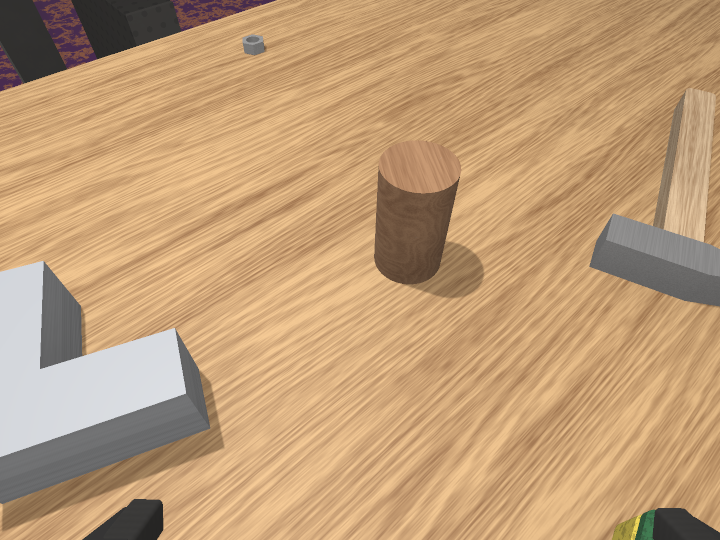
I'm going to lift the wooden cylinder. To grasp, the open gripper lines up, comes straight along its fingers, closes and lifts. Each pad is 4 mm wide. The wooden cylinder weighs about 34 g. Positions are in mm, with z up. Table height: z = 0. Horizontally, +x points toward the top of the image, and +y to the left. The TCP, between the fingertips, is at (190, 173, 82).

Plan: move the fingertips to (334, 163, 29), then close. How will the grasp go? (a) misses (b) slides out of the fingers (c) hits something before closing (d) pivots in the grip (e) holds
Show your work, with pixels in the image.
Open fingertips: (298, 204) and (499, 207)
Their height above the table: 29 mm
Way in: clear.
The fingers overlap it by 38 mm from their tips.
Width at the pads: 34 mm
Once gripped, the pads press on it head-on.
Weight: about 34 g
Center of mass: (412, 216)
The pads can hold that.
Answer: e
